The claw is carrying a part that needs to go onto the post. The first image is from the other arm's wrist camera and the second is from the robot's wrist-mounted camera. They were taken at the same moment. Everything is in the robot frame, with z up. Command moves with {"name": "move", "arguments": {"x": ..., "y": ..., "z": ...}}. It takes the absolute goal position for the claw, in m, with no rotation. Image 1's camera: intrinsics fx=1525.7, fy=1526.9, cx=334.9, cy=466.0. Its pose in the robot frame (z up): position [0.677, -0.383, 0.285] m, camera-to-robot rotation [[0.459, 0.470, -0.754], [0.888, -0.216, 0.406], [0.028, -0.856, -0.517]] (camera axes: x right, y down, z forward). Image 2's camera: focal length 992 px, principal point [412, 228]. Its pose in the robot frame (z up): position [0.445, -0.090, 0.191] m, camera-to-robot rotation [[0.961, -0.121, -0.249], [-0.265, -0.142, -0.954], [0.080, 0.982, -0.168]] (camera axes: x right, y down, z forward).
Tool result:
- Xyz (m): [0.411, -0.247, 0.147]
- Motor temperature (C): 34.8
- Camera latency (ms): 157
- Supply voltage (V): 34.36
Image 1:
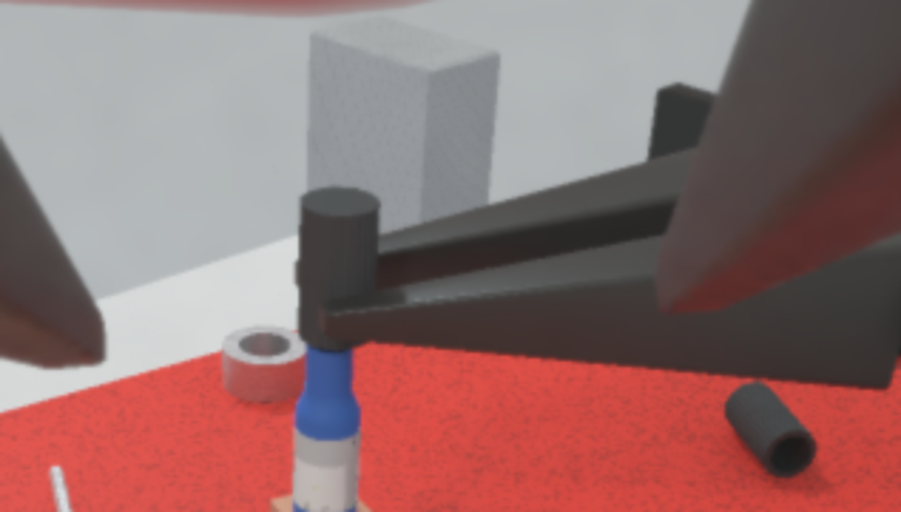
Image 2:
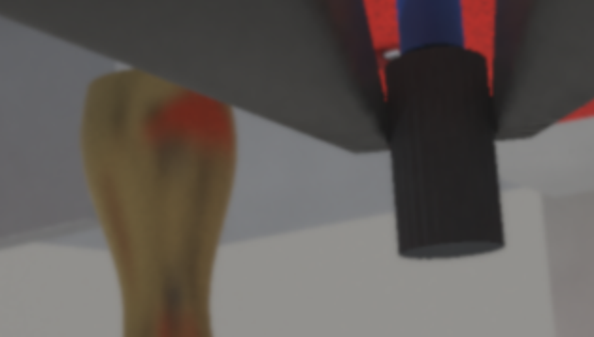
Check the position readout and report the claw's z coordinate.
0.147

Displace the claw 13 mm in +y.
{"name": "move", "arguments": {"x": 0.411, "y": -0.234, "z": 0.147}}

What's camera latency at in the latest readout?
157 ms
